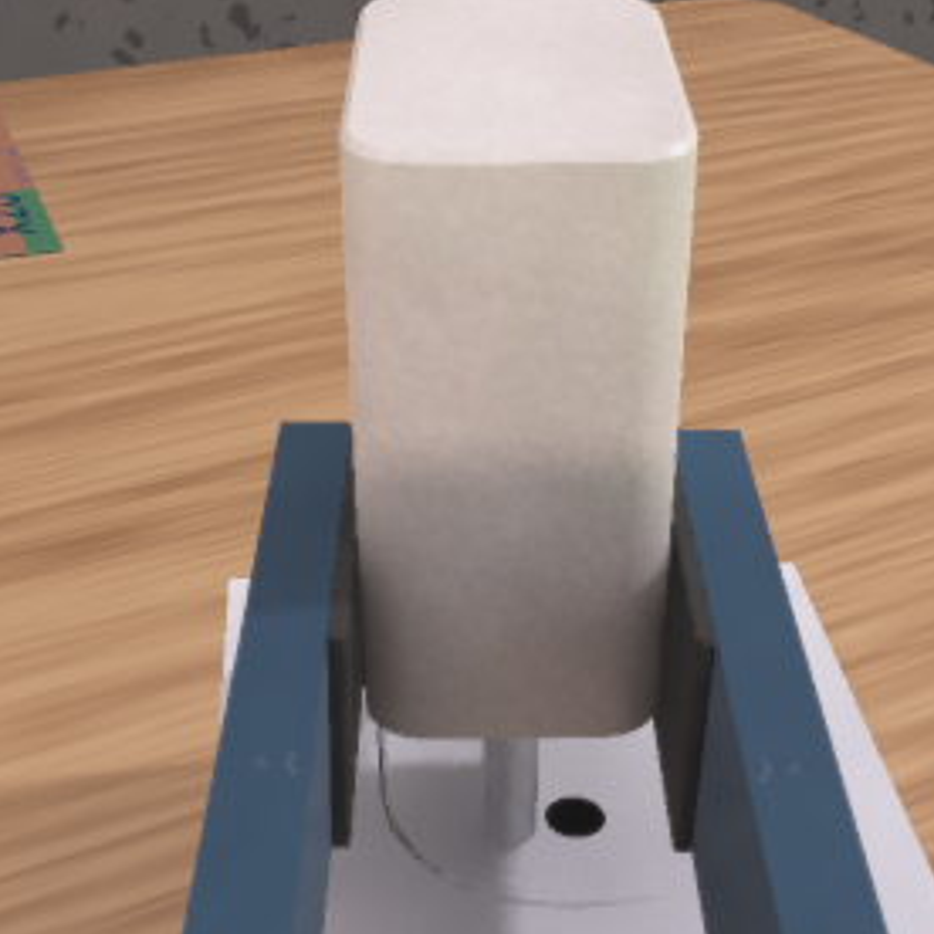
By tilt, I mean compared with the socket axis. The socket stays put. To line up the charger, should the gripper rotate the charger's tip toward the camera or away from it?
Rotate the tip 2° toward the camera.
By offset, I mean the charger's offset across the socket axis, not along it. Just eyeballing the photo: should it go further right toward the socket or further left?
It should go further right.
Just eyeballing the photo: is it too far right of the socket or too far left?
It's too far left.
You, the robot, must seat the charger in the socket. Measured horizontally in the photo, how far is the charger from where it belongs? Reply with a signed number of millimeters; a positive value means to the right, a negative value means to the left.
-4.6 mm
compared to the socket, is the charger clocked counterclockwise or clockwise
clockwise
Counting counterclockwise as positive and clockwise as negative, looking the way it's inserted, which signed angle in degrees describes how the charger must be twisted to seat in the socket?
5°
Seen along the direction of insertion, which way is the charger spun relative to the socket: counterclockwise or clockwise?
It's spun clockwise.
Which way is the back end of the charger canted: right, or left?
It's canted left.
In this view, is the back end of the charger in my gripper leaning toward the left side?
Yes
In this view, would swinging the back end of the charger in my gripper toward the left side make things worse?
Yes
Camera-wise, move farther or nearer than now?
Farther
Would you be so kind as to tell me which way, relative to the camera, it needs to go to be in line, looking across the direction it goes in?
Away from the camera
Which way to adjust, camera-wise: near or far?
Far.
